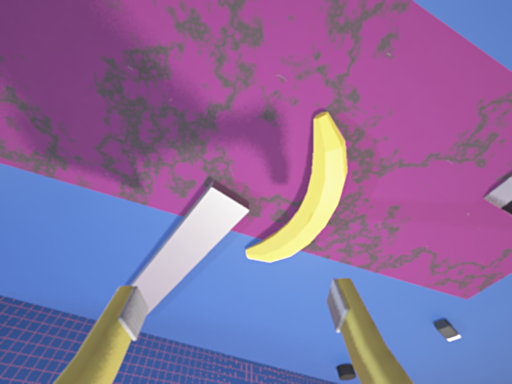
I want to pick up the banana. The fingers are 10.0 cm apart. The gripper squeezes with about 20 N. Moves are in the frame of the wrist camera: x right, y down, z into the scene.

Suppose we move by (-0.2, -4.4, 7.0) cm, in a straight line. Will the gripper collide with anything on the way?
Yes.
